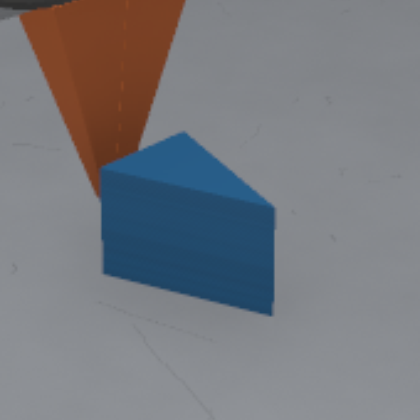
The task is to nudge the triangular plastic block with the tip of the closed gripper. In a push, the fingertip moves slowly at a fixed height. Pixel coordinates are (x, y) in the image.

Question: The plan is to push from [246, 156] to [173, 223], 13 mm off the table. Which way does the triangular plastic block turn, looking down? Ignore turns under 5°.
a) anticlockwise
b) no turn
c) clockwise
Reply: a
